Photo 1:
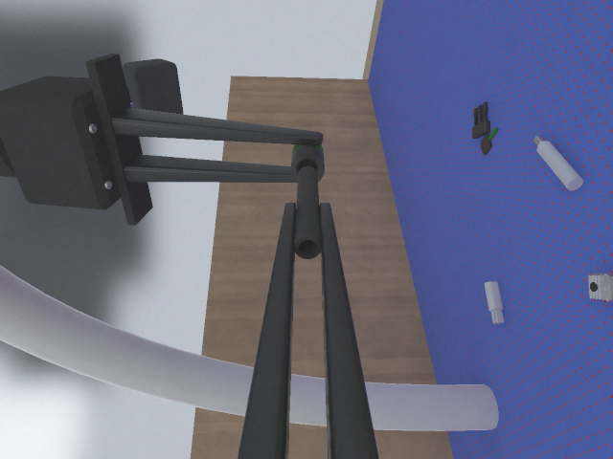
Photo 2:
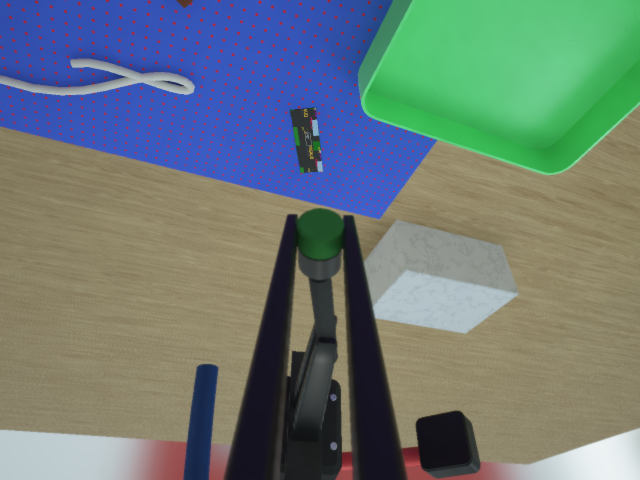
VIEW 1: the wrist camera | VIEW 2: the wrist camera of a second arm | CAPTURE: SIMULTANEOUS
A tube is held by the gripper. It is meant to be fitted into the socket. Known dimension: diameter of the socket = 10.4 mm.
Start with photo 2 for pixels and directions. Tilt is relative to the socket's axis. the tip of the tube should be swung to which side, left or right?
right
